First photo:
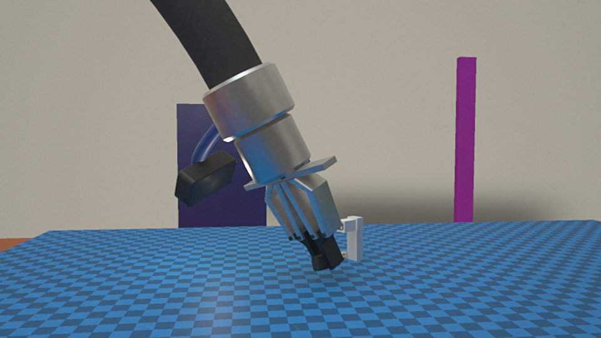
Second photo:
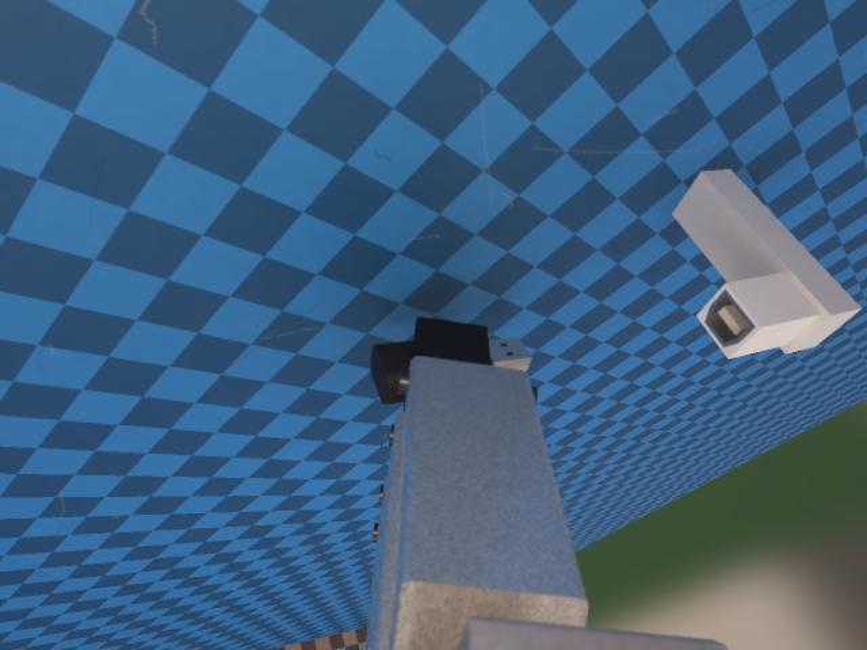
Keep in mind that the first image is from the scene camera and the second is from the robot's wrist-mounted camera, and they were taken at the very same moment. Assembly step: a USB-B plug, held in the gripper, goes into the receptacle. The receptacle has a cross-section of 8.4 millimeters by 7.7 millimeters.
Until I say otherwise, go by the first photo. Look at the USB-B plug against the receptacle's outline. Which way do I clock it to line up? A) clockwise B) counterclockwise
A

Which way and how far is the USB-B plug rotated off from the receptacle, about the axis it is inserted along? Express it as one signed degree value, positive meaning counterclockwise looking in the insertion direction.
+13°

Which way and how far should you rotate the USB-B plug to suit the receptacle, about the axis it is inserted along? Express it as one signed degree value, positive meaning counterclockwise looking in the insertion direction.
-13°

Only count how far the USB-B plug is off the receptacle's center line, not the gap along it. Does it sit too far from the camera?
No.

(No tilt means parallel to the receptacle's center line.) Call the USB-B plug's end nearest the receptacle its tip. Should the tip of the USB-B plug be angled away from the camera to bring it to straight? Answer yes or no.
yes

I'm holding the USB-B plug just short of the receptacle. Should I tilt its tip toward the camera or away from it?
Away from the camera.

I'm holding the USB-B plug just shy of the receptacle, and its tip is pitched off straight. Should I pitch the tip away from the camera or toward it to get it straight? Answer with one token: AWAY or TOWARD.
AWAY

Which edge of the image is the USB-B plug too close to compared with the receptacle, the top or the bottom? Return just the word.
bottom

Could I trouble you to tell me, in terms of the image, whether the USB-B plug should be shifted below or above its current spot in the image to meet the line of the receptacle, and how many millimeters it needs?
Above, 29.9 mm

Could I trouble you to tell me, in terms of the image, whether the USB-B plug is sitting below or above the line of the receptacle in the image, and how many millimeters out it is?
Below, 29.9 mm

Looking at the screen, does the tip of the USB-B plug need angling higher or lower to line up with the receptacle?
Lower

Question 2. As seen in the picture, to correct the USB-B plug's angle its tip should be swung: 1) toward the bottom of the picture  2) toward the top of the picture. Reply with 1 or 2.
1
